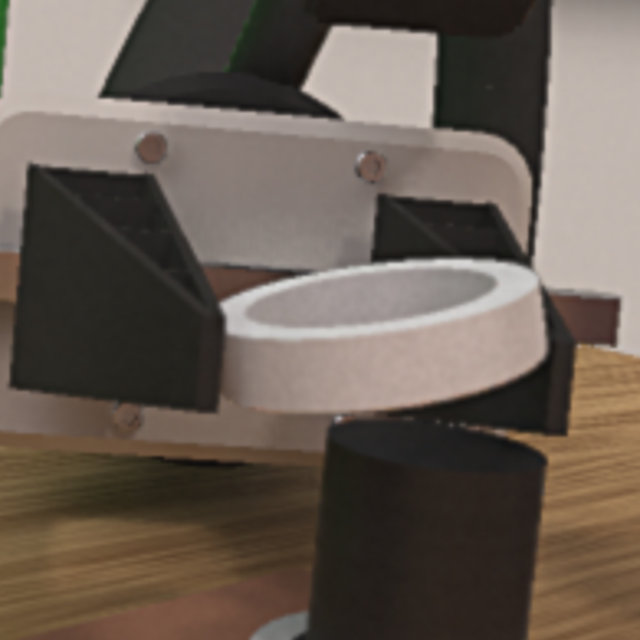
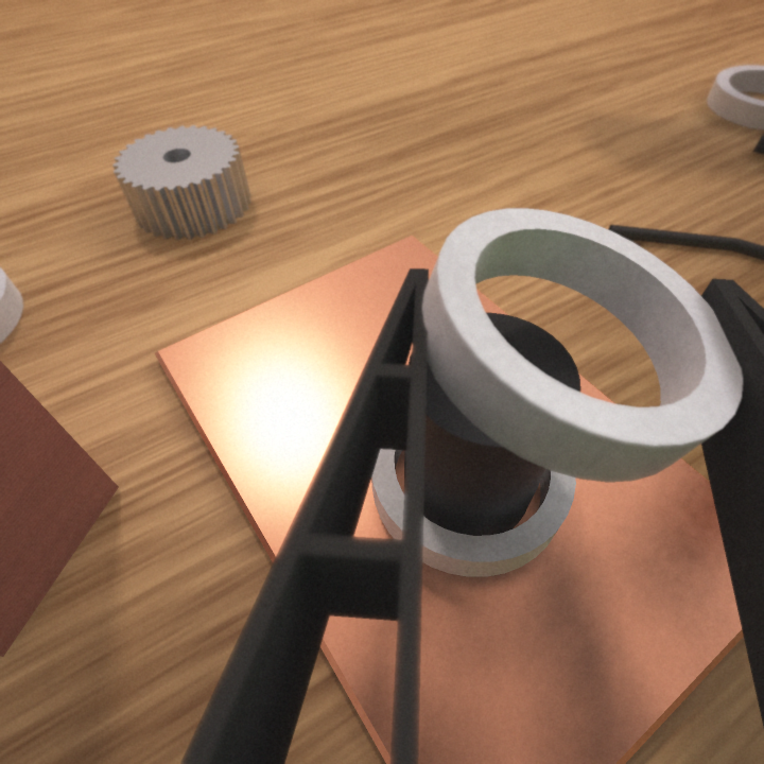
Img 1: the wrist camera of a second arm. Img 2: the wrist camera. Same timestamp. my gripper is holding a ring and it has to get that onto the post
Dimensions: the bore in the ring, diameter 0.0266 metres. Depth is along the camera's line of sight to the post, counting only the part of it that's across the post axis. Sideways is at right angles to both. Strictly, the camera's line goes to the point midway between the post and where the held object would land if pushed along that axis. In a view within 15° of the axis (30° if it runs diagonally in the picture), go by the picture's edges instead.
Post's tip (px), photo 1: (435, 444)
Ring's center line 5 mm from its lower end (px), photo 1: (372, 319)
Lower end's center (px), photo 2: (556, 351)
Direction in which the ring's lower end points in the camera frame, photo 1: [0.15, 0.98, 0.13]
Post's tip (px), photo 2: (492, 372)
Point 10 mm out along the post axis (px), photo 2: (505, 320)
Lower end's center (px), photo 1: (378, 365)
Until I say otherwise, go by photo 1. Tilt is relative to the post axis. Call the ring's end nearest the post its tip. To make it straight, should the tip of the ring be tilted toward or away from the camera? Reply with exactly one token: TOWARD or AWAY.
TOWARD
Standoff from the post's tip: 7.5 mm
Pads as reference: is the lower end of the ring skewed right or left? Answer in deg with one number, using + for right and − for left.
14
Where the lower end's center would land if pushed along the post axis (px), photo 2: (542, 388)
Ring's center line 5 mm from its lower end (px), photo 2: (578, 322)
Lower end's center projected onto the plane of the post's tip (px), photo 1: (371, 435)
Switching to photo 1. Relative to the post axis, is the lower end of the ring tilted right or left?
Right
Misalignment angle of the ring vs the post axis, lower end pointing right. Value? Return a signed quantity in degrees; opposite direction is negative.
13
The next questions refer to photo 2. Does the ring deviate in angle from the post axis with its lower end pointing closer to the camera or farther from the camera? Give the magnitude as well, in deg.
6° closer
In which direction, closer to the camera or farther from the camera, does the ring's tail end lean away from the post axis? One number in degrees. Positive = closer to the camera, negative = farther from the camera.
-6
